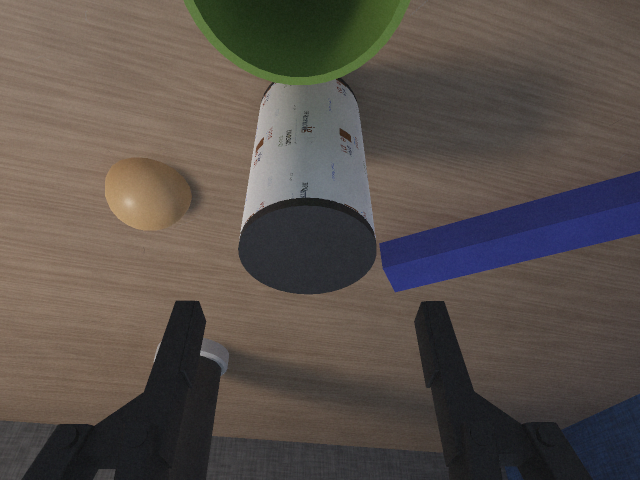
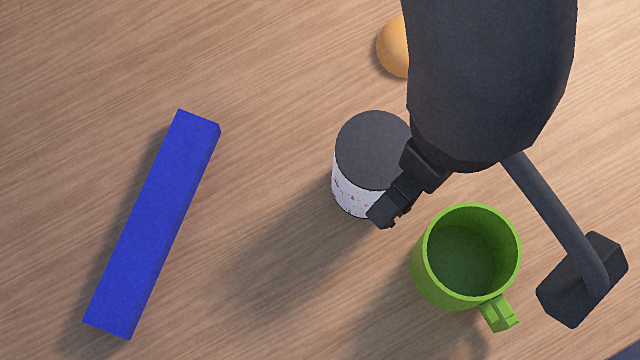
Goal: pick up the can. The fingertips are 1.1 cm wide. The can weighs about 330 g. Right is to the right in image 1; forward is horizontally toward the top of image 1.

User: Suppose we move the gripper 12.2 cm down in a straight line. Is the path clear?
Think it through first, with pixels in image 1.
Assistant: Path of the gripper's tip: [310, 311] to [311, 92]
Height above the table: 18.5 cm to 6.2 cm
Nothing is in the way.
Answer: Yes
